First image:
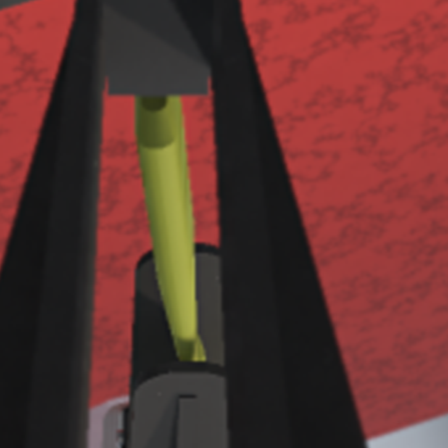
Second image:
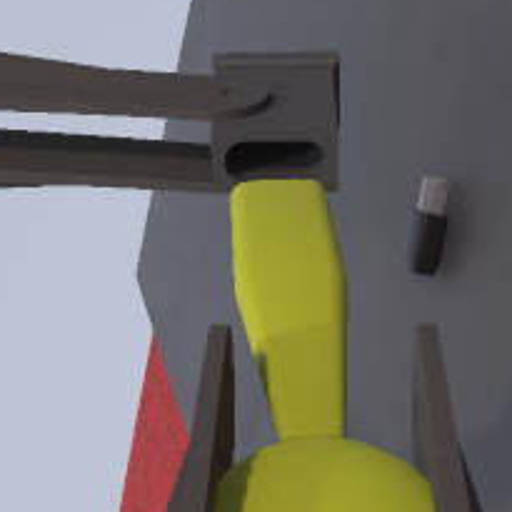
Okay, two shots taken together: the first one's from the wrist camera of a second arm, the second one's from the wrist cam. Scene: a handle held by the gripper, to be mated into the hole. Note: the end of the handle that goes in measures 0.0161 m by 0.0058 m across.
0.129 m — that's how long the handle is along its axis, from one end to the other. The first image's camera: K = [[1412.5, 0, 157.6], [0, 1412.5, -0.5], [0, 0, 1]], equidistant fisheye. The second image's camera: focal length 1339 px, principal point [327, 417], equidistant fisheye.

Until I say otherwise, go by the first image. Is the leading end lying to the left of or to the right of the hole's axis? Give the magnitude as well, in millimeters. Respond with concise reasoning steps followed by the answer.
Leading end at [154, 81], hole at [158, 26]
Gap along the axis ≈ 11.6 mm
Pushed straight in, it lands at [153, 23]
Its miss has a component of 4.2 px to the left
Scale that way ≈ 7.97 px/mm
Offset = 4.2 / 7.97 = 0.5 mm
Final answer: left, 0.5 mm
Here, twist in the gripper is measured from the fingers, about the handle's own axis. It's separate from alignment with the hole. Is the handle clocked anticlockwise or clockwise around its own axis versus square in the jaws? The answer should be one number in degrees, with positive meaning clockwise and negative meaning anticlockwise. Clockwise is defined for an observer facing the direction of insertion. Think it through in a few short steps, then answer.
Across its leading end, its midline runs from [141, 82] to [167, 81]
Square in the fingers, that would run from [141, 82] to [167, 81]
So it's rolled about 0°
Final answer: 0
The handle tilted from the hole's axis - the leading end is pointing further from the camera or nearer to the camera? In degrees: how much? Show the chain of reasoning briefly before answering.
Leading end at [154, 81]
50 mm back along its center line: [177, 264]
If it were straight, that would be at [154, 279]
The difference has a component of 14.2 px further from the camera
At about 5.28 px/mm, that's 14.2 / 5.28 = 2.7 mm
Its rear end leans asin(2.7 / 50) = 3° that way, so its leading end points nearer to the camera
Final answer: nearer, 3°
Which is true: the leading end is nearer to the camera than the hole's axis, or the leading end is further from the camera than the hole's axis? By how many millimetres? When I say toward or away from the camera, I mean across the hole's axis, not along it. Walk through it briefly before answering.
The first image: leading end at [154, 81], hole at [158, 26]
The second image: leading end at [277, 189], hole at [274, 161]
Let g be the gap along the axis, d the offset away from the first image's camera, and s the offset to the right in the first image
s ≈ -0.5 mm
In the first image it looks 7.3 mm out along the axis: 0.66 g - 0.75 d = 7.3
In the second image it looks 0.5 mm across the axis (right is positive): 1.0 d - 0.04 s = 0.5
Solving: g = 11.6 mm, d = 0.5 mm
Final answer: further, 0.5 mm
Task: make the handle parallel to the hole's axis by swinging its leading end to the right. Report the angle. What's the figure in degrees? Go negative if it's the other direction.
4
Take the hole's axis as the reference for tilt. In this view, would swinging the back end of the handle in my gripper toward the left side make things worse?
No
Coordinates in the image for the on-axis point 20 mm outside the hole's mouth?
[158, 123]
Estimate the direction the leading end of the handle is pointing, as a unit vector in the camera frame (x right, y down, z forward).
[-0.07, -0.64, -0.77]
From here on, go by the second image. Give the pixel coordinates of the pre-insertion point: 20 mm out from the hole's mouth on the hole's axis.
[273, 206]
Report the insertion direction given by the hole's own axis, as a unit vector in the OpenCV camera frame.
[-0.03, -0.54, 0.84]
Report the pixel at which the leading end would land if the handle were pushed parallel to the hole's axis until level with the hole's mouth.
[277, 164]
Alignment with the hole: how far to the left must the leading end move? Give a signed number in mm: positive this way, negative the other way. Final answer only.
0.5
